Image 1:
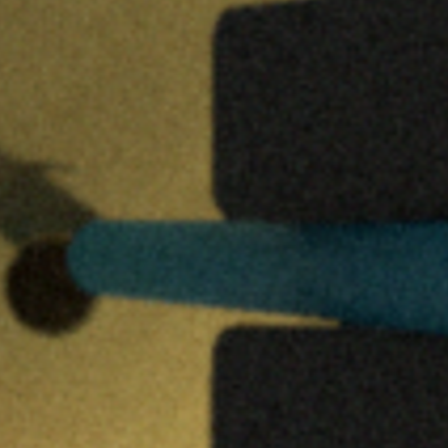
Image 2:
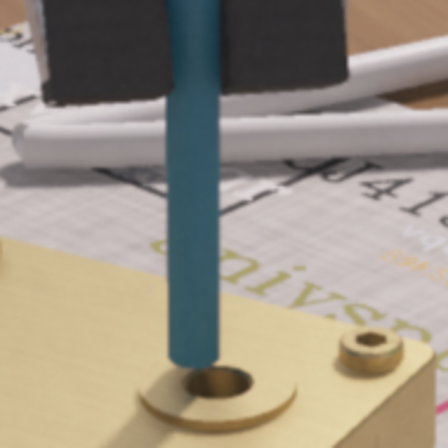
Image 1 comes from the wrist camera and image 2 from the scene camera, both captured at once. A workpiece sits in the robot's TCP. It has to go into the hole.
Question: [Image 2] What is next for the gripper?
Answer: Shift the workpiece 2.2 mm right and 2.6 mm to the near side. Then push it straight in.
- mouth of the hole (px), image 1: [53, 284]
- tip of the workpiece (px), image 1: [105, 257]
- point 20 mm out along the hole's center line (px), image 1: [177, 286]
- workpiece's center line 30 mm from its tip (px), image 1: [332, 271]
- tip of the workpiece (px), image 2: [194, 356]
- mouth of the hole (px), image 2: [218, 382]
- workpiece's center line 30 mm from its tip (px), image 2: [192, 62]
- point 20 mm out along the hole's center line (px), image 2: [212, 191]
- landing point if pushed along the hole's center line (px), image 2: [194, 369]
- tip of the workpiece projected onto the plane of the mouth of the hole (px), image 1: [97, 257]
